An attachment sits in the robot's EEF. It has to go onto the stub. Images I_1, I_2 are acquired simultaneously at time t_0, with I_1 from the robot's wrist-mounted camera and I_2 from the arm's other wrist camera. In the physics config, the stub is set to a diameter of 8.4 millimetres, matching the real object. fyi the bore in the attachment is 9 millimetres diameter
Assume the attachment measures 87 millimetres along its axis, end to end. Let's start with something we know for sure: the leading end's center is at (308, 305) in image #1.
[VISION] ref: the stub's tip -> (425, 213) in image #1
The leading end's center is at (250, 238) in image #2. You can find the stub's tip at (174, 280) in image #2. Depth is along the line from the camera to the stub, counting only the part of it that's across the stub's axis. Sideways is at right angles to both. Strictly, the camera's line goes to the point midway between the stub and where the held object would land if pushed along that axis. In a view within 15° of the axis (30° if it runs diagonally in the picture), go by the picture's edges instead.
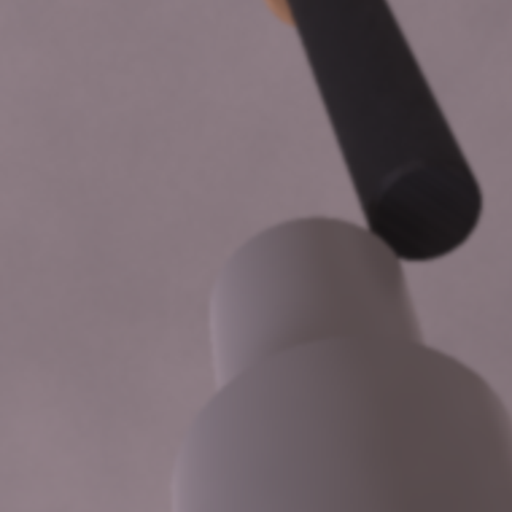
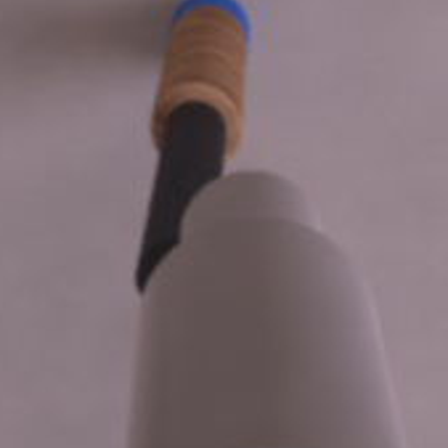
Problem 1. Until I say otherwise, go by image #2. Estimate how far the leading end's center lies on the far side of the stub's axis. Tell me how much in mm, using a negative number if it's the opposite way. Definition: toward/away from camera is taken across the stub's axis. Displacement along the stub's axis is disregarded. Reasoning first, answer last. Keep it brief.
Image #2: leading end at (250, 238), stub at (174, 280)
Image #1: leading end at (308, 305), stub at (425, 213)
Let g be the gap along the axis, d the offset away from image #2's camera, and s the offset to the right in image #2
s ≈ 7.5 mm
In image #2 it looks -5.4 mm out along the axis: 0.36 g + 0.93 d - 0.05 s = -5.4
In image #1 it looks 2.6 mm out along the axis: 0.47 g - 0.7 d - 0.53 s = 2.6
Solving: g = 3.8 mm, d = -6.9 mm
Answer: -6.9

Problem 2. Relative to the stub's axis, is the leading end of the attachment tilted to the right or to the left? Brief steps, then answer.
Leading end at (250, 238)
30 mm back along its center line: (258, 356)
If it were straight, that would be at (246, 355)
The difference has a component of 12.5 px to the right
At about 11.43 px/mm, that's 12.5 / 11.43 = 1.1 mm
Its rear end leans asin(1.1 / 30) = 2° that way, so its leading end points to the left
Answer: left

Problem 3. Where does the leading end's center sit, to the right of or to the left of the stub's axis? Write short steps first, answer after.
Leading end at (250, 238), stub at (174, 280)
Gap along the axis ≈ 3.8 mm
Pushed straight on, it lands at (251, 225)
Its miss has a component of 71.8 px to the right
Scale that way ≈ 9.51 px/mm
Offset = 71.8 / 9.51 = 7.5 mm
Answer: right
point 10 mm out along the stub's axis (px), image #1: (452, 275)
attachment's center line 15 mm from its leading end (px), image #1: (329, 409)
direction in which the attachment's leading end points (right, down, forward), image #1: [0.08, -0.58, 0.81]
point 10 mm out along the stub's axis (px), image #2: (168, 316)
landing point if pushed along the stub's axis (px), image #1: (301, 282)
